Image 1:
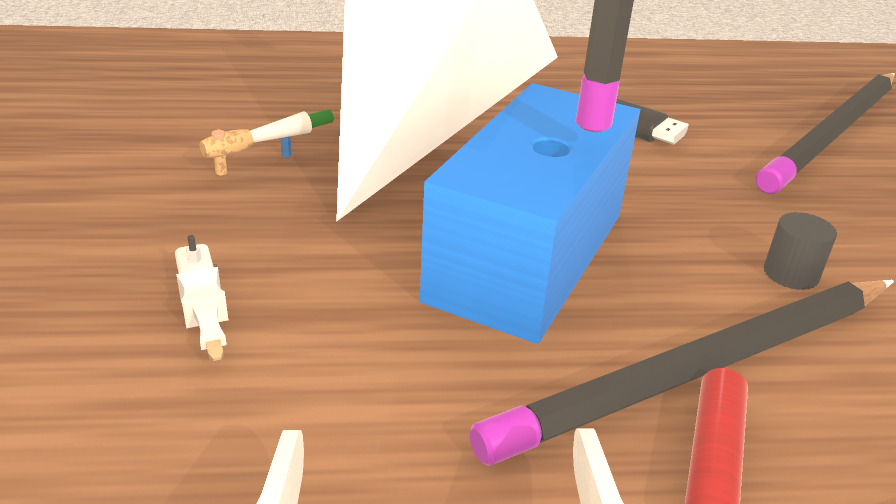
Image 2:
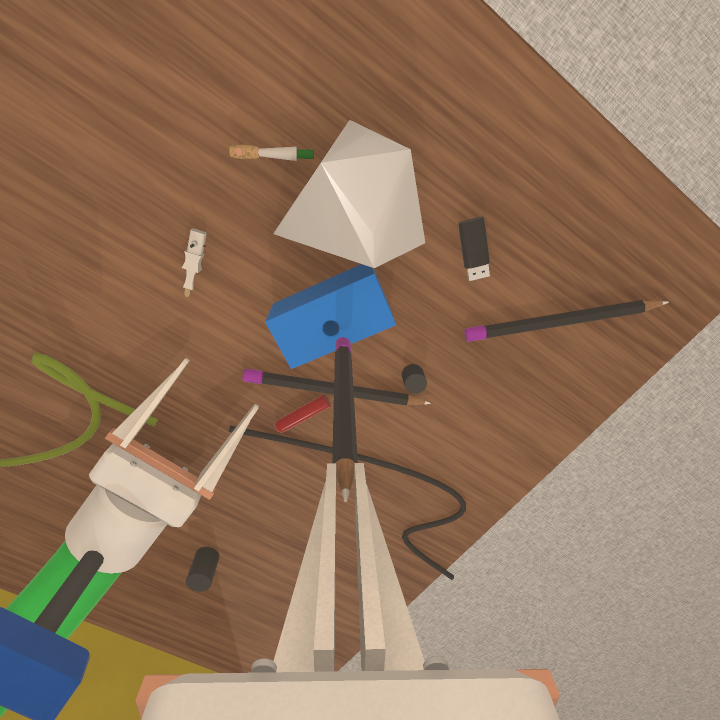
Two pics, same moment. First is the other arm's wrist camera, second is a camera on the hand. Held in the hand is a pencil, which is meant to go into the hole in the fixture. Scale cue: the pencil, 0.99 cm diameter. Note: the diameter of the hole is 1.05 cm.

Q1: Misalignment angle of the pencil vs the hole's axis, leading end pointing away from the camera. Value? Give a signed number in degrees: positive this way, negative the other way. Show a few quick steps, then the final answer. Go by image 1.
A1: Leading end at (593, 125)
20 mm back along its center line: (604, 55)
If it were straight, that would be at (604, 55)
The difference has a component of 0.0 px nearer to the camera
At about 1.39 px/mm, that's 0.0 / 1.39 = 0.0 mm
Its back end leans asin(0.0 / 20) = 0° that way
Answer: 0
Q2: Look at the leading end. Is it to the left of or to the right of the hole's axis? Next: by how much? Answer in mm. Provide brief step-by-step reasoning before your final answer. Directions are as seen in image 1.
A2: Leading end at (593, 125), hole at (551, 146)
Gap along the axis ≈ 7.5 mm
Pushed straight in, it lands at (589, 149)
Its miss has a component of 37.9 px to the right
Scale that way ≈ 3.61 px/mm
Offset = 37.9 / 3.61 = 10.5 mm
Answer: 10.5 mm right
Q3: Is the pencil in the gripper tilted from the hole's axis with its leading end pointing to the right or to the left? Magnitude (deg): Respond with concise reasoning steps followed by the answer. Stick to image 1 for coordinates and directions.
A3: Leading end at (593, 125)
20 mm back along its center line: (604, 55)
If it were straight, that would be at (604, 55)
The difference has a component of 0.0 px to the right
At about 3.89 px/mm, that's 0.0 / 3.89 = 0.0 mm
Its back end leans asin(0.0 / 20) = 0° that way
Answer: 0°
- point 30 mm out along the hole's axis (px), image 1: (565, 43)
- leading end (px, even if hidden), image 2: (343, 343)
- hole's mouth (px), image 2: (331, 328)
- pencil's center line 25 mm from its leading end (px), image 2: (343, 360)
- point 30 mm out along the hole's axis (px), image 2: (330, 346)
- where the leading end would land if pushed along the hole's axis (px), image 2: (342, 339)
